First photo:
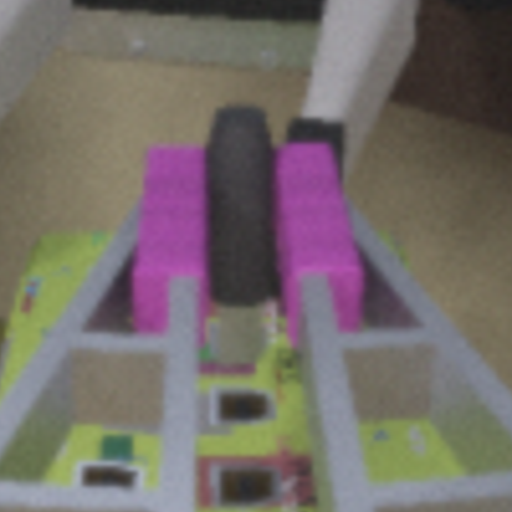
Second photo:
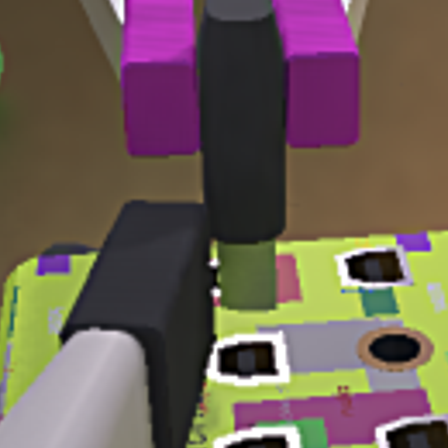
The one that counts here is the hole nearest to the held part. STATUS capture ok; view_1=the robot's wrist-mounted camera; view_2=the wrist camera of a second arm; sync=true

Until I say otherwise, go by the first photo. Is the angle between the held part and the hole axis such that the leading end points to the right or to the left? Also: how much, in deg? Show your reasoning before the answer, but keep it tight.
Leading end at (240, 353)
30 mm back along its center line: (240, 187)
If it were straight, that would be at (242, 192)
The difference has a component of 2.6 px to the left
At about 6.7 px/mm, that's 2.6 / 6.7 = 0.4 mm
Its rear end leans asin(0.4 / 30) = 1° that way, so its leading end points to the right
=> 1 deg right
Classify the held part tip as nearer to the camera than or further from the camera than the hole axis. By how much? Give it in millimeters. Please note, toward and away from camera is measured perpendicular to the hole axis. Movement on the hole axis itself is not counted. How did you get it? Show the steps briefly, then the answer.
The first photo: leading end at (240, 353), hole at (242, 406)
The second photo: leading end at (246, 294), hole at (246, 359)
Let g be the gap along the axis, d the offset away from the first photo's camera, and s the offset to the right in the first photo
s ≈ -0.5 mm
In the first photo it looks 8.8 mm out along the axis: 0.8 g + 0.6 d = 8.8
In the second photo it looks 8.4 mm out along the axis: 0.81 g - 0.59 d = 8.4
Solving: g = 10.7 mm, d = 0.4 mm
=> 0.4 mm further
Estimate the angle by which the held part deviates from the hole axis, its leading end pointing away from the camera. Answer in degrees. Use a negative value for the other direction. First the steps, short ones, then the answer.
Leading end at (240, 353)
30 mm back along its center line: (240, 187)
If it were straight, that would be at (242, 192)
The difference has a component of 5.4 px further from the camera
At about 2.88 px/mm, that's 5.4 / 2.88 = 1.9 mm
Its rear end leans asin(1.9 / 30) = 4° that way, so its leading end points nearer to the camera
=> -4
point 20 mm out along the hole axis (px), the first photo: (244, 307)
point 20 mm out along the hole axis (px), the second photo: (239, 232)
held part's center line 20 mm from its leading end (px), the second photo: (242, 164)
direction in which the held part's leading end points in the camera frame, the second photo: [-0.05, 0.88, 0.47]
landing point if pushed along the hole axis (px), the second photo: (250, 361)
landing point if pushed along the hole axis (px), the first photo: (239, 404)
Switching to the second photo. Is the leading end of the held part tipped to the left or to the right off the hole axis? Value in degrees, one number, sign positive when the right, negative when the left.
-1
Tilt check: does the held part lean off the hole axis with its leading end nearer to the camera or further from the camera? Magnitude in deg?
4 deg further
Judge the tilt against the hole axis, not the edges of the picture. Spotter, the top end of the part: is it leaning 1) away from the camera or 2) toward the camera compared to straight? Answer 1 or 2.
2
